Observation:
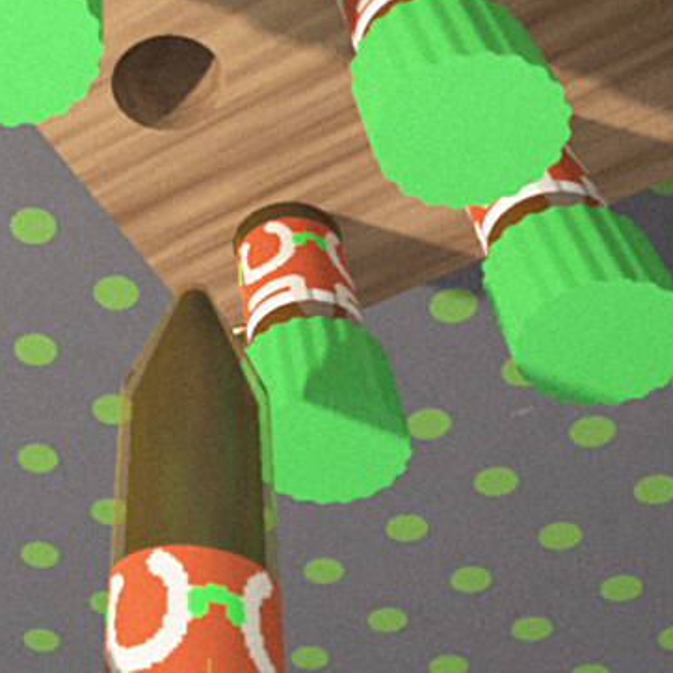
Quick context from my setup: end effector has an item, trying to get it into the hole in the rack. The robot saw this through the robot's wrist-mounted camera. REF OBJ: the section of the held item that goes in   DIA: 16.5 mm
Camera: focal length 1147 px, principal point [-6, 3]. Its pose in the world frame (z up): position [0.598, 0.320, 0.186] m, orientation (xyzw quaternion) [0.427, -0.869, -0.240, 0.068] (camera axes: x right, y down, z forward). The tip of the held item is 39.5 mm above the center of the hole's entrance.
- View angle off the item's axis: 51.1°
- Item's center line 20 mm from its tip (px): [194, 440]
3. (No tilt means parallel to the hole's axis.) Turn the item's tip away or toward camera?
away
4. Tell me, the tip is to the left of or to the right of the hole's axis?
Right
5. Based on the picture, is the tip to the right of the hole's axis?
Yes
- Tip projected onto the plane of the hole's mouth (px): [178, 113]
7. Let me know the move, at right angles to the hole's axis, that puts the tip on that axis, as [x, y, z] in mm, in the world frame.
[5.2, -1.8, 0.0]
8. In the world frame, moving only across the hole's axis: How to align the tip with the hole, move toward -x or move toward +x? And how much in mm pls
+x, 5.2 mm
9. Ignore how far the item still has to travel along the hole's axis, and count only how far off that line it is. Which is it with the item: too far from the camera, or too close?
Too far from the camera, 5.4 mm.
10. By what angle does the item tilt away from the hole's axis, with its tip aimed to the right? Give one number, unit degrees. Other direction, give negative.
4.4
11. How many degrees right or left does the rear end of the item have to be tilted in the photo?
4.4° right.
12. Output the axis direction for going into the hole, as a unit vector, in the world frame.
[0.00, 0.00, -1.00]
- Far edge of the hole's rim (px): [172, 130]
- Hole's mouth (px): [167, 83]
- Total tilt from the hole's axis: 9.5°
